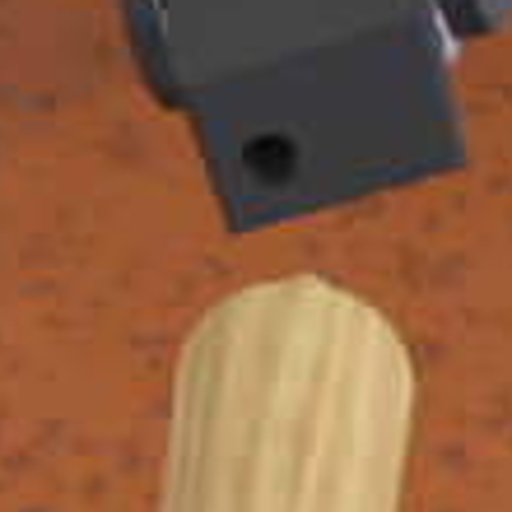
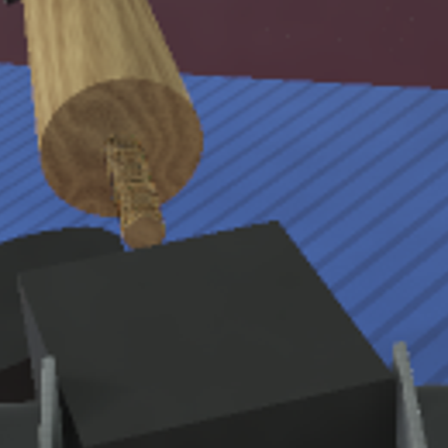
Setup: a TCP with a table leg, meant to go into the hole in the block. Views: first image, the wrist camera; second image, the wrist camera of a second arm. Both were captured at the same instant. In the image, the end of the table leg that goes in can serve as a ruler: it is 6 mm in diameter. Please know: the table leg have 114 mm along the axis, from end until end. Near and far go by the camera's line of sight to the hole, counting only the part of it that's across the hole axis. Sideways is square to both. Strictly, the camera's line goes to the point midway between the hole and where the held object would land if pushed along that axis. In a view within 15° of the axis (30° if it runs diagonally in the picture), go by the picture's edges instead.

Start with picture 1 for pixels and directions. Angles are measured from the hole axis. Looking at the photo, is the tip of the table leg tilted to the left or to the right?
To the right.
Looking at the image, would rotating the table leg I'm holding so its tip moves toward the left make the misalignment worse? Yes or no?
No
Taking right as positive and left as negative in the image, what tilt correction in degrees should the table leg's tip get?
-7.1°
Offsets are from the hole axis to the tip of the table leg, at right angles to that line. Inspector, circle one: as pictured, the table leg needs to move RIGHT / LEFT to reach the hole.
Left
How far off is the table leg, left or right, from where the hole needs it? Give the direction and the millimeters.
1.7 mm right
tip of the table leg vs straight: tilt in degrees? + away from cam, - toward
+9.0°
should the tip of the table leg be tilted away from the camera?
no
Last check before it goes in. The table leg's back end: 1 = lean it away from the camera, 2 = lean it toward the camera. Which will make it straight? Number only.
1
